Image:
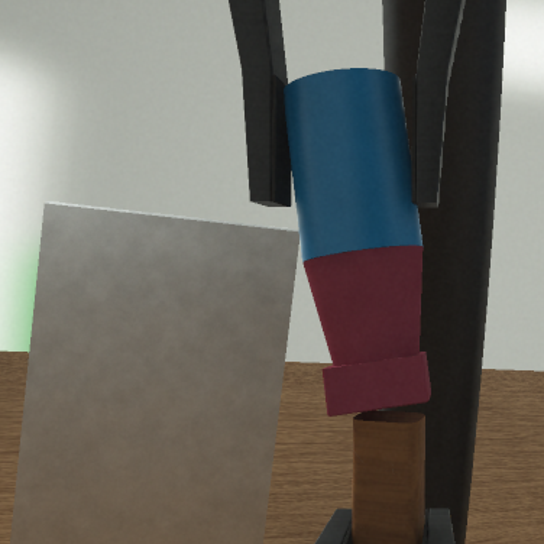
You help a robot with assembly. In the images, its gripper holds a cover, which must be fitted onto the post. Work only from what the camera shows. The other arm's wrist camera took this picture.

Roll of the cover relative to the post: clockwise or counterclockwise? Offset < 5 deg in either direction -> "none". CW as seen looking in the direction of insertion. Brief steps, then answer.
Across its leading end, its midline runs from (333, 411) to (430, 397)
Matched to the post, that would run from (337, 410) to (428, 399)
So it's rolled about 14° counterclockwise
Answer: Counterclockwise
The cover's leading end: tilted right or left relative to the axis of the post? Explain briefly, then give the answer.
Leading end at (382, 404)
50 mm back along its center line: (352, 165)
If it were straight, that would be at (384, 159)
The difference has a component of 32.6 px left
At about 4.86 px/mm, that's 32.6 / 4.86 = 6.7 mm
Its tail end leans asin(6.7 / 50) = 8° that way, so its leading end points right
Answer: Right
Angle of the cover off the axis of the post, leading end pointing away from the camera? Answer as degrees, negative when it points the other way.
-6
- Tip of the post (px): (389, 416)
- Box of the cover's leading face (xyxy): [326, 393, 431, 417]
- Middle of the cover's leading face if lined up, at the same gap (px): (389, 405)
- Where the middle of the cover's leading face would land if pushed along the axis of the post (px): (382, 415)
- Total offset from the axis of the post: 1.8 mm
